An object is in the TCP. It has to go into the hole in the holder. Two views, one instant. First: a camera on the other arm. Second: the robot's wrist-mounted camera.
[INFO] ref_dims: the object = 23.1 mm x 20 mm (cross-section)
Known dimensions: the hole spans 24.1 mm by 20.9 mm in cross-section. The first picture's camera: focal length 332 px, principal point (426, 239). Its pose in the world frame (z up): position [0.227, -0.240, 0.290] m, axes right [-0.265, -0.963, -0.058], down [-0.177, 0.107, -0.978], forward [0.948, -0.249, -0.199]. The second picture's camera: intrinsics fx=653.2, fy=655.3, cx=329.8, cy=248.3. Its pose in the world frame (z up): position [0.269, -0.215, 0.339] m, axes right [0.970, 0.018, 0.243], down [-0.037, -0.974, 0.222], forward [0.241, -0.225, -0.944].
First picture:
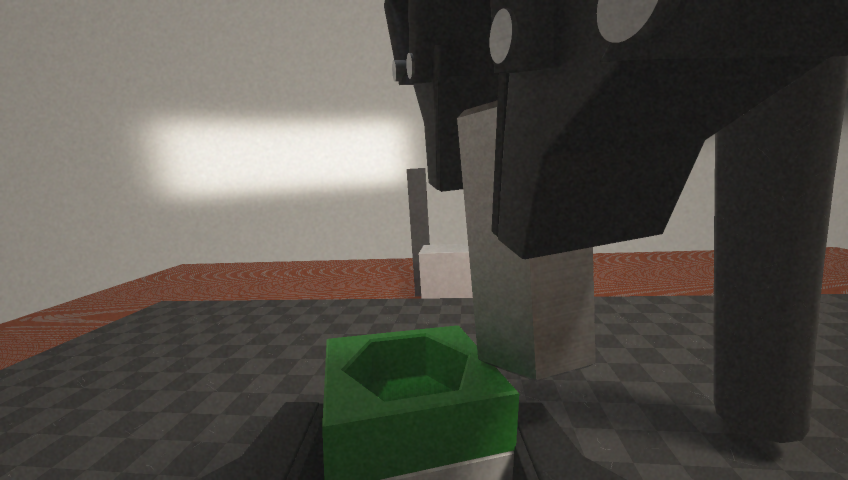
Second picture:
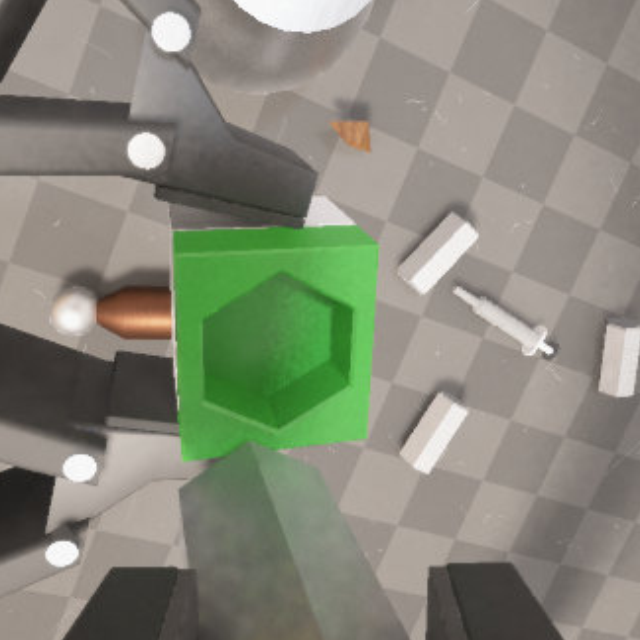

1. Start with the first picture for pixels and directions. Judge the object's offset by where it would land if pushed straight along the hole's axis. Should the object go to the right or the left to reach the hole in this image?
The left

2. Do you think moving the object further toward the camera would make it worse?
No

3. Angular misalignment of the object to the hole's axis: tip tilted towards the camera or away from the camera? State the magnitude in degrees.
away, 1°
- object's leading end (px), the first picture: (532, 351)
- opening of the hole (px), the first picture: (409, 360)
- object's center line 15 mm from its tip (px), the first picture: (528, 277)
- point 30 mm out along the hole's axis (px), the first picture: (410, 202)
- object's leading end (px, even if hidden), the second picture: (249, 510)
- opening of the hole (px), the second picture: (280, 355)
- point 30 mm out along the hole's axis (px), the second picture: (339, 496)
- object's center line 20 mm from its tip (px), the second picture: (278, 606)
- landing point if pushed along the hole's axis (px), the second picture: (247, 504)
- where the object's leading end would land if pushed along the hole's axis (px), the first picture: (532, 357)

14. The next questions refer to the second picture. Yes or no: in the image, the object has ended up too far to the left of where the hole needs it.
Yes
